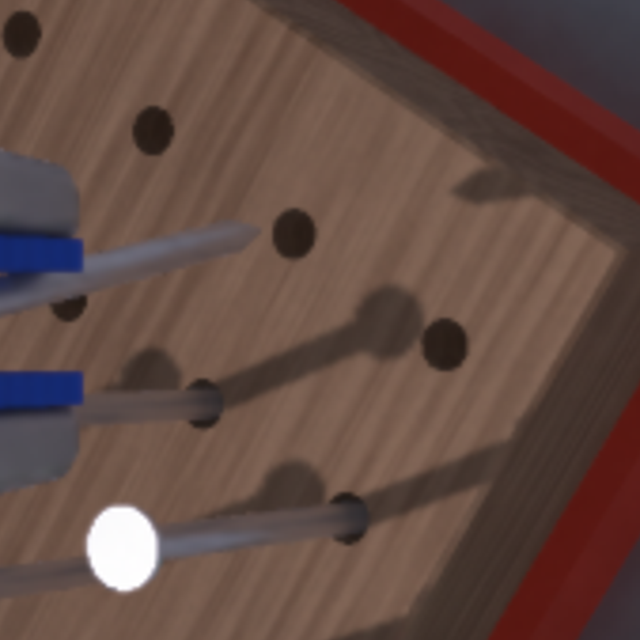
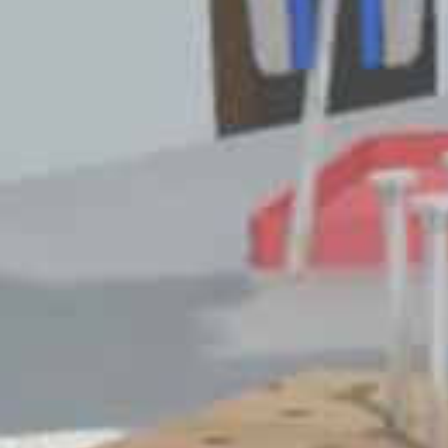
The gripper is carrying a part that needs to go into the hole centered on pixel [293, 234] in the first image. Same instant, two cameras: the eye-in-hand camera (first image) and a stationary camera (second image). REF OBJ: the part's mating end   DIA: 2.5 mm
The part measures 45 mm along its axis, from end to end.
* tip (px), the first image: x=259, y=230
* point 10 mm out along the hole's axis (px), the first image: x=223, y=230
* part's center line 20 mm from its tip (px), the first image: x=103, y=269
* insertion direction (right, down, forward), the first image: [0.51, 0.00, 0.86]
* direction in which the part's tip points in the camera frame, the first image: [0.48, -0.16, 0.86]
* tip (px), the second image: x=292, y=293
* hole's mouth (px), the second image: x=293, y=413
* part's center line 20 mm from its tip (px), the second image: x=312, y=129
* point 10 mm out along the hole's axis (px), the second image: x=290, y=334
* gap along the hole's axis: 14.0 mm
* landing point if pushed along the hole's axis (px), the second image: x=297, y=403
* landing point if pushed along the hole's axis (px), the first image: x=357, y=235
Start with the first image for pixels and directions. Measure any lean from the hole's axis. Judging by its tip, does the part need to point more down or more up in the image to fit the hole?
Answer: down
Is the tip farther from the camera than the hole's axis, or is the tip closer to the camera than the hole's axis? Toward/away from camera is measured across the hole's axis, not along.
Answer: closer
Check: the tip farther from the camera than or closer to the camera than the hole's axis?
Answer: closer
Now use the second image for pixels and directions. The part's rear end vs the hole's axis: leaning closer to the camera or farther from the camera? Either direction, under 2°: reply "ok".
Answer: ok
